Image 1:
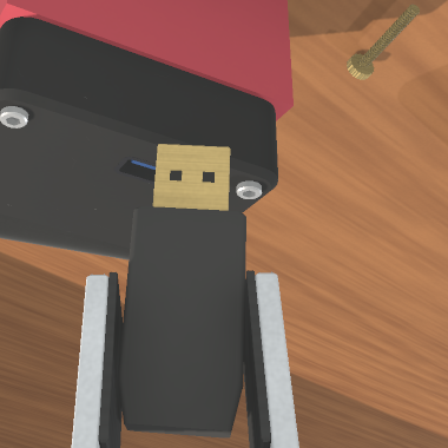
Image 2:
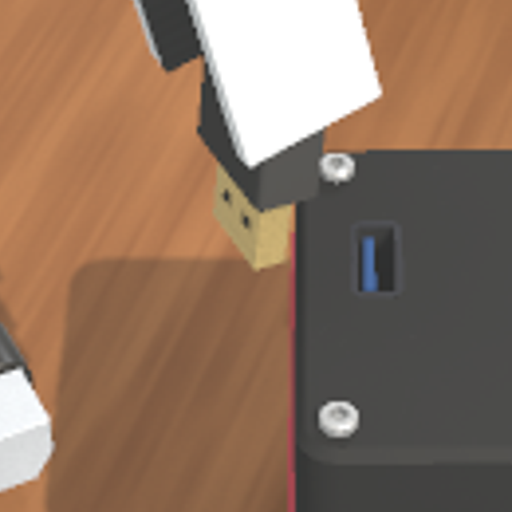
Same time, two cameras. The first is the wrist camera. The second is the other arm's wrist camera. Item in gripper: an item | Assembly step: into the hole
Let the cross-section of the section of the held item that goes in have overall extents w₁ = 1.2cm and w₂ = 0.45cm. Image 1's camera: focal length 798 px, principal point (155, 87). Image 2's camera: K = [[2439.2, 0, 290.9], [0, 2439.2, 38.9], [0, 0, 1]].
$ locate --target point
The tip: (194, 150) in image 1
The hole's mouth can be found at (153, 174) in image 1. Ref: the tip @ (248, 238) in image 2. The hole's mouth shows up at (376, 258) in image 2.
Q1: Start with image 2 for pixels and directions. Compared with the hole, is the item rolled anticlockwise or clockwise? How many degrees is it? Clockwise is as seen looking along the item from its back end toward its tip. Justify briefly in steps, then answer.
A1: Across its tip, its midline runs from (232, 242) to (263, 234)
Matched to the hole, that would run from (231, 237) to (265, 239)
So it's rolled about 29° anticlockwise
=> anticlockwise, 29°
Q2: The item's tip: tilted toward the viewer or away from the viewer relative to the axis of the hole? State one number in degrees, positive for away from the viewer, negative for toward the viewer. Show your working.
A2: If it were straight, the item would be seen about 48° from end-on
It's seen about 49° from end-on
Its back end leans 49 - 48 = 1° away from the viewer, so its tip points toward the viewer
=> -1
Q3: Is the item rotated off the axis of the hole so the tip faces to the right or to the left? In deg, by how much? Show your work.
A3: Tip at (248, 238)
10 mm back along its center line: (254, 178)
If it were straight, that would be at (246, 179)
The difference has a component of 8.8 px to the right
At about 7.91 px/mm, that's 8.8 / 7.91 = 1.1 mm
Its back end leans asin(1.1 / 10) = 6° that way, so its tip points to the left
=> left, 6°
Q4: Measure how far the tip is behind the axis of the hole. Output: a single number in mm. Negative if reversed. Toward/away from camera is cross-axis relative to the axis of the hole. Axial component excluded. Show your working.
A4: Image 2: tip at (248, 238), hole at (376, 258)
Image 1: tip at (194, 150), hole at (153, 174)
Let g be the gap along the axis, d the offset away from image 2's camera, and s the offset to the right in image 2
s ≈ -16.5 mm
In image 2 it looks 2.5 mm out along the axis: 0.73 g + 0.68 d + 0.02 s = 2.5
In image 1 it looks 6.5 mm across the axis (right is positive): 0.92 d - 0.4 s = 6.5
Solving: g = 4.0 mm, d = -0.1 mm
=> -0.1
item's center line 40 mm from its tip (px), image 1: (179, 404)
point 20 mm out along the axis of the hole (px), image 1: (147, 275)
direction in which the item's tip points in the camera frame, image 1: [0.08, -0.86, 0.51]
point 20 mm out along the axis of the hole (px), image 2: (377, 140)
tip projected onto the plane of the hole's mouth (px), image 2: (249, 261)
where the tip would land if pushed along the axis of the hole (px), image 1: (194, 130)
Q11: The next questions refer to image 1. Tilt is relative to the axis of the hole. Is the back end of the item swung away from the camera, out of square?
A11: Yes
